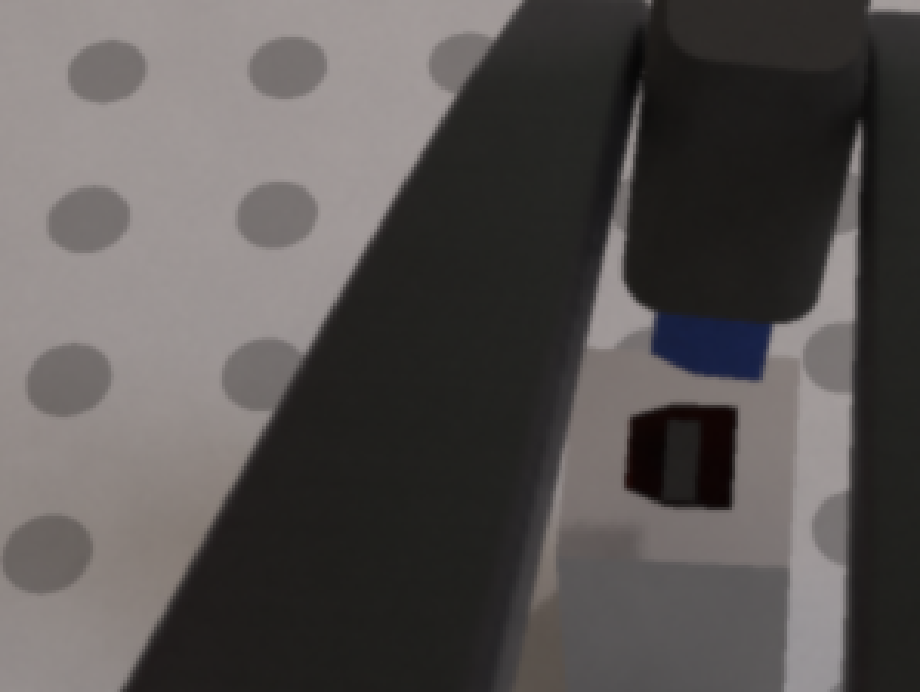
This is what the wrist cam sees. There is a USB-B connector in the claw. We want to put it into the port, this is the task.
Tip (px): (709, 323)
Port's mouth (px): (680, 454)
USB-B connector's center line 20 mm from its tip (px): (736, 165)
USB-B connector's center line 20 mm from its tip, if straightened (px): (709, 142)
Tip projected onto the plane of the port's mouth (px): (709, 462)
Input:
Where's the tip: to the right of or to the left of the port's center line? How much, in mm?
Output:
2.0 mm right
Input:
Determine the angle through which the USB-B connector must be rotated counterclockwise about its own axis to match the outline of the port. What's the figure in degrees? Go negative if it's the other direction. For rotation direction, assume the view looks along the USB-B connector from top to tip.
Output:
1
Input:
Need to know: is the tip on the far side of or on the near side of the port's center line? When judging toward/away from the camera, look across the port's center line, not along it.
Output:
Near side
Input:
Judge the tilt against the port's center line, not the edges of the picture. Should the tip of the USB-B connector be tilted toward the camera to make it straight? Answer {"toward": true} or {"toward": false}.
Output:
{"toward": true}
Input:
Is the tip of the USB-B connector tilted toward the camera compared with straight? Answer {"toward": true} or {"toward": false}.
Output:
{"toward": false}
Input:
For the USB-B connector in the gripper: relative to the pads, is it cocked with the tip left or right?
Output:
Left
